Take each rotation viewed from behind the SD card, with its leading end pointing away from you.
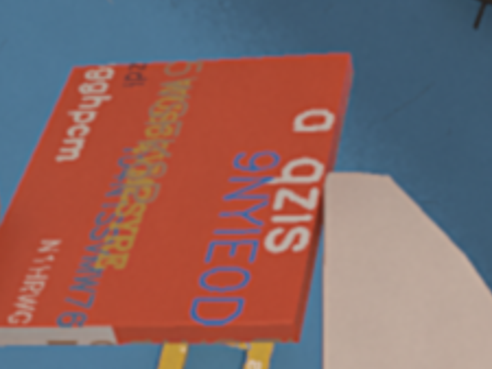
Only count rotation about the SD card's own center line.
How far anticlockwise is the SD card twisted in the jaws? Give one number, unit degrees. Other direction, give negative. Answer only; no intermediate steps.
9.3
